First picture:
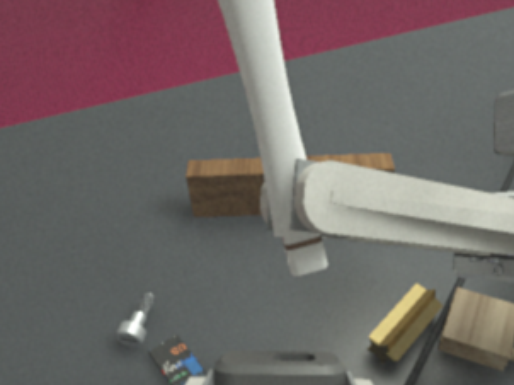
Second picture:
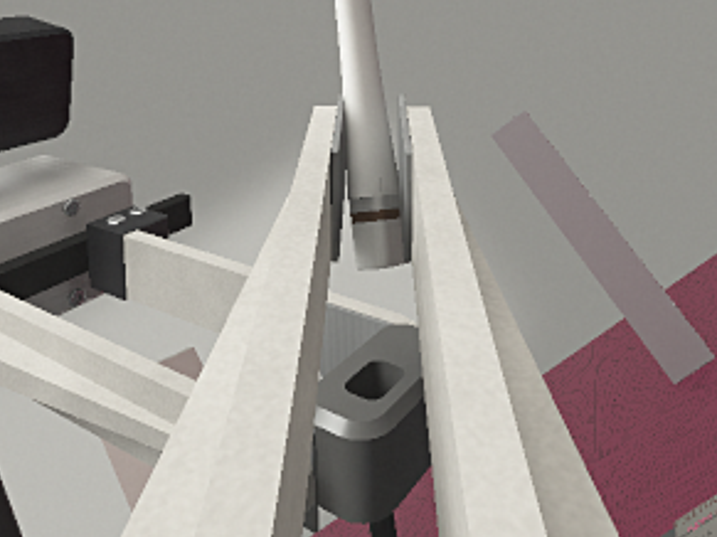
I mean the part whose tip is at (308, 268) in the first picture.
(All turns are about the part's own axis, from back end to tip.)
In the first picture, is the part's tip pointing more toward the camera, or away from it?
away
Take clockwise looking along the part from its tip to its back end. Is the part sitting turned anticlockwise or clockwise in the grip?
anticlockwise
